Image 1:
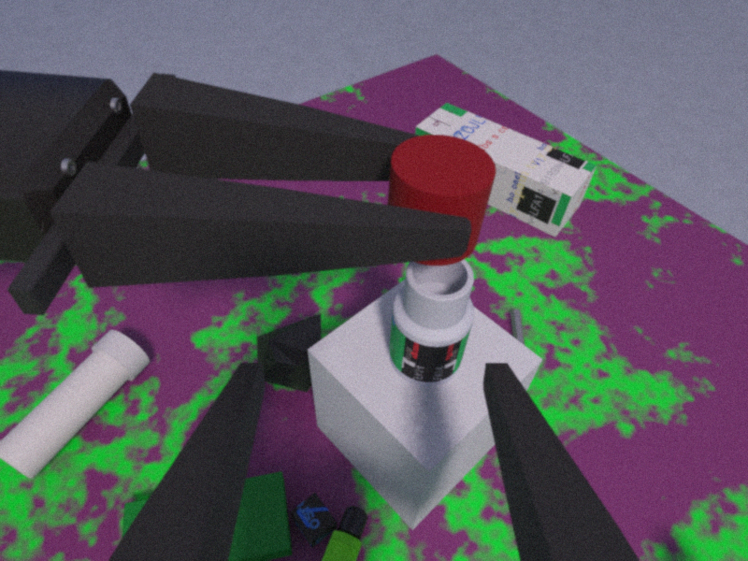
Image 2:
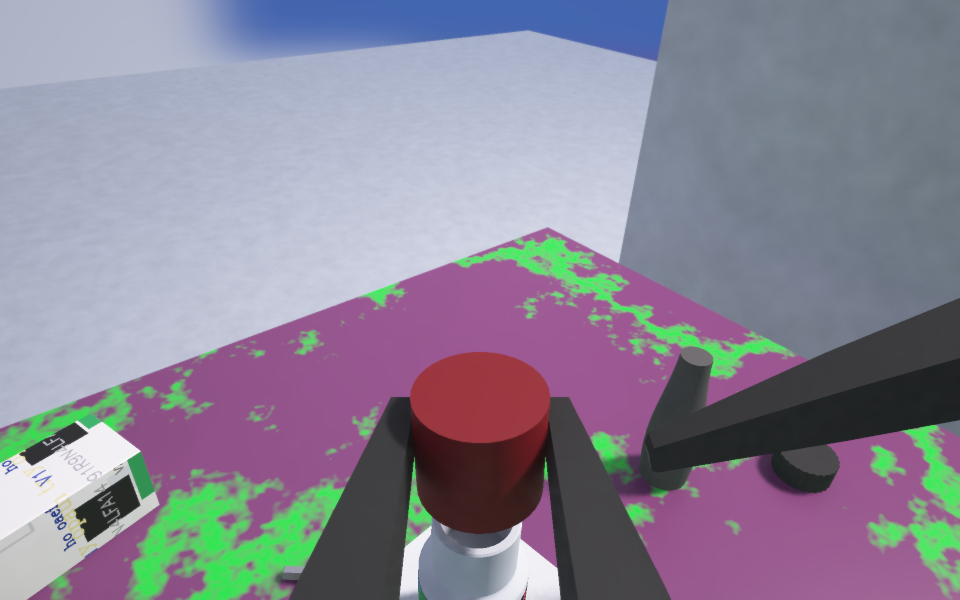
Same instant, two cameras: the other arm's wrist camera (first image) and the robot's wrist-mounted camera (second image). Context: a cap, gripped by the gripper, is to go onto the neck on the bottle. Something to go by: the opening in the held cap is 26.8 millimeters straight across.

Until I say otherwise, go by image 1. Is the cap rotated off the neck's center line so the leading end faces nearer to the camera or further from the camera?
Nearer
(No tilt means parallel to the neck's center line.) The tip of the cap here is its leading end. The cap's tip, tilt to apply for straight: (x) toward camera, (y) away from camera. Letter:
y
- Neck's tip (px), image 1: (440, 273)
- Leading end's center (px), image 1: (431, 233)
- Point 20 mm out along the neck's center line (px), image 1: (447, 234)
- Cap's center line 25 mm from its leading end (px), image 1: (441, 172)
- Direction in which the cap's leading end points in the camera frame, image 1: [-0.05, 0.68, 0.73]
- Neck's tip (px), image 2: (476, 515)
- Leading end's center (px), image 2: (480, 481)
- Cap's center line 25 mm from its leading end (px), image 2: (480, 405)
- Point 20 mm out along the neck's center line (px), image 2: (480, 465)
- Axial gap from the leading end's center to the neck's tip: 20.1 mm
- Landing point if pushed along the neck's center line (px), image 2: (476, 532)
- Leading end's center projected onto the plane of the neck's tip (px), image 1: (425, 272)
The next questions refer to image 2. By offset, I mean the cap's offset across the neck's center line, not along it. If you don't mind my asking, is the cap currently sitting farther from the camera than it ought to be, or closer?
closer
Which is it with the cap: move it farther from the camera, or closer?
Move it farther from the camera, 5.5 mm.
